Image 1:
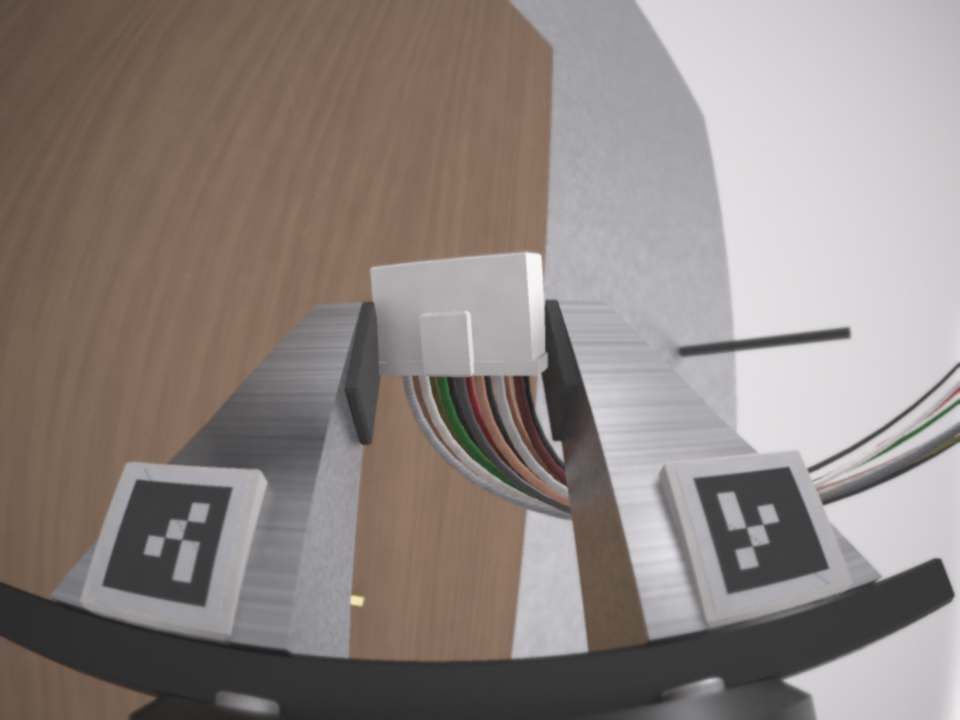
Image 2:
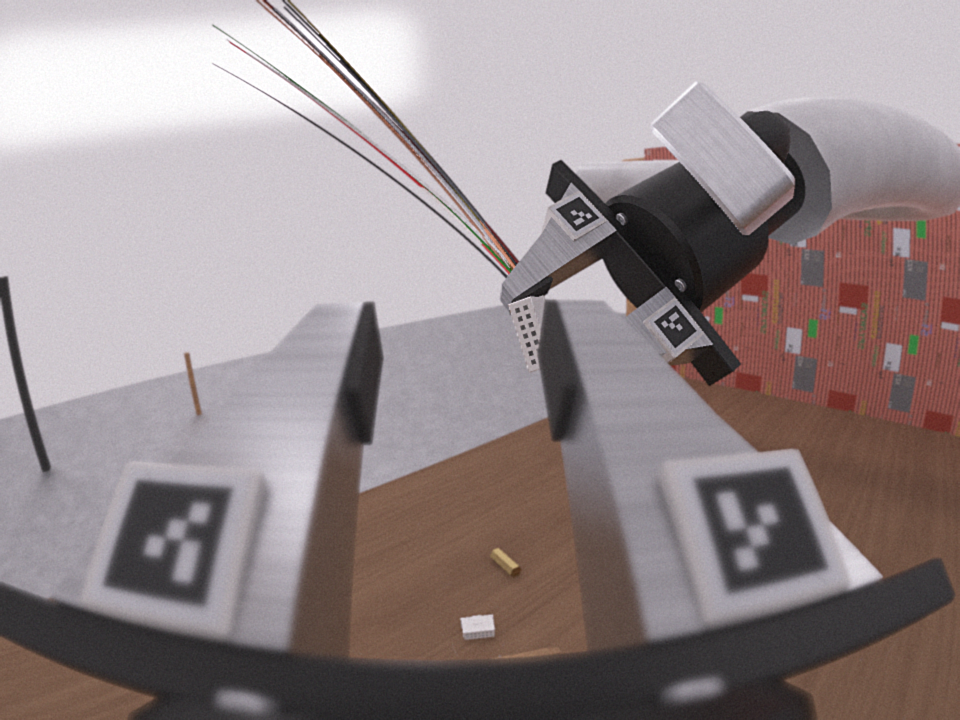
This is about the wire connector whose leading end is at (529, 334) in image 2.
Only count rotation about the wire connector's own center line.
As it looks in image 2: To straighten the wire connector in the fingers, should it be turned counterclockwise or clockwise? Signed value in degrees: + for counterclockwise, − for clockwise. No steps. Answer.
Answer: 23

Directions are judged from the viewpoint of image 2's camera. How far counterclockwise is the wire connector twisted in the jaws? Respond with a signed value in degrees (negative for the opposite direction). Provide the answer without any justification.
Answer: -23

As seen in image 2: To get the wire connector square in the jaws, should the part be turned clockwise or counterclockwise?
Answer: Counterclockwise
